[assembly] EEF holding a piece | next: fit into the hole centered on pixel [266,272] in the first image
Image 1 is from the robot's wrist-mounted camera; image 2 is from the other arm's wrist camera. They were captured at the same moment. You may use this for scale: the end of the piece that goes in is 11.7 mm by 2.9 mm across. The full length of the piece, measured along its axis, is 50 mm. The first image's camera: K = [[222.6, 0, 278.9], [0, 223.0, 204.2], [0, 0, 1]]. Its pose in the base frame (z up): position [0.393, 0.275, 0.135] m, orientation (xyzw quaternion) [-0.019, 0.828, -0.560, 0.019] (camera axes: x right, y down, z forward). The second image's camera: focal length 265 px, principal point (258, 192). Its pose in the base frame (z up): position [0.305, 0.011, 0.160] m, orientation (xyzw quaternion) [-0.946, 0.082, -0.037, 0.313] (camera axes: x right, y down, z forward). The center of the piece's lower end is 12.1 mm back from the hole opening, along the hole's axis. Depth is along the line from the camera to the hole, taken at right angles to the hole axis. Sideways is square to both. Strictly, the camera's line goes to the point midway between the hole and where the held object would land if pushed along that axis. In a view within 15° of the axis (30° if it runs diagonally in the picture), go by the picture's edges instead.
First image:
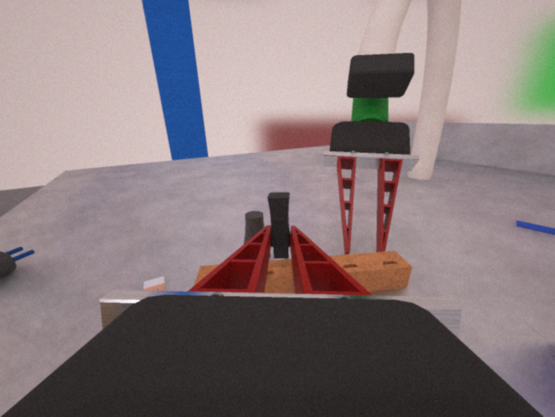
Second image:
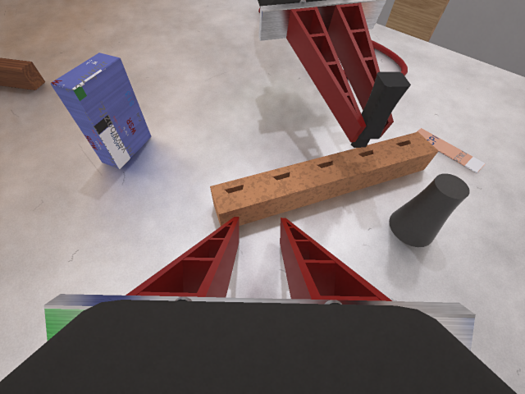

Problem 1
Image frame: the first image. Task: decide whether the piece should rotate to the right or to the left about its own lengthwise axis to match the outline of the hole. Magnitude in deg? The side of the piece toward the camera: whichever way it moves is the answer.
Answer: 13° right

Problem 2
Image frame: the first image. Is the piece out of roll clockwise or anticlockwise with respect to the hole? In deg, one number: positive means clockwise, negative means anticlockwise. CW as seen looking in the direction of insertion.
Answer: 13

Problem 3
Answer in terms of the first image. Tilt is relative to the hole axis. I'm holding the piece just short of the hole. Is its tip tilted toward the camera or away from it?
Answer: Toward the camera.

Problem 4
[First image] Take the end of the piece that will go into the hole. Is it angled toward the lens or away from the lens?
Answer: Toward the lens

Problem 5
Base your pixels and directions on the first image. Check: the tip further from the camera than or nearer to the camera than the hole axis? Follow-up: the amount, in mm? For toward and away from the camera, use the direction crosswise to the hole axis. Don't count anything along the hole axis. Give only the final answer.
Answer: 2.2 mm further

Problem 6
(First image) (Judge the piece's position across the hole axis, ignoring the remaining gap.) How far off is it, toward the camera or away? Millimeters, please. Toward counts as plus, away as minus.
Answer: -2.2 mm

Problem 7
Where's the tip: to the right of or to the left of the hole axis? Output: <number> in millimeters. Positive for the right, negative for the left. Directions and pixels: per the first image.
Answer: 11.9

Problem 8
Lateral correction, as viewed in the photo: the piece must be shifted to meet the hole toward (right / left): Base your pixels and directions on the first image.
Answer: Left

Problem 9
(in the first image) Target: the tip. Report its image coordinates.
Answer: (281, 257)

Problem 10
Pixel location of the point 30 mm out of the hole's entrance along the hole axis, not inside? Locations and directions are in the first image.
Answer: (265, 239)

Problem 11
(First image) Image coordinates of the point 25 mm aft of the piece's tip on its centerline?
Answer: (280, 228)

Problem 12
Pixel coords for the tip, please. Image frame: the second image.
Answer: (359, 146)

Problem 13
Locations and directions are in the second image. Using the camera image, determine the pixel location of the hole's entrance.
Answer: (366, 153)

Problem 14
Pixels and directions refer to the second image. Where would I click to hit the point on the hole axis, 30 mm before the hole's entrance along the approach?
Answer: (382, 120)

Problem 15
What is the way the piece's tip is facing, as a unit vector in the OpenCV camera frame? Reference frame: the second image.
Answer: [-0.06, 0.57, 0.82]

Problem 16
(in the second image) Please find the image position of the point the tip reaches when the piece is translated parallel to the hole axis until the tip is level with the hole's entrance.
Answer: (353, 158)

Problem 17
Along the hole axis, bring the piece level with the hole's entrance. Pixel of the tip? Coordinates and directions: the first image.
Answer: (281, 270)

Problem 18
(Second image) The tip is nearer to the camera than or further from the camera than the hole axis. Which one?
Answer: Nearer

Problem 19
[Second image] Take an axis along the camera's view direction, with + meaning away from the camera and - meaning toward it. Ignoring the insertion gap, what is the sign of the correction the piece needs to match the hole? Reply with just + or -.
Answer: +
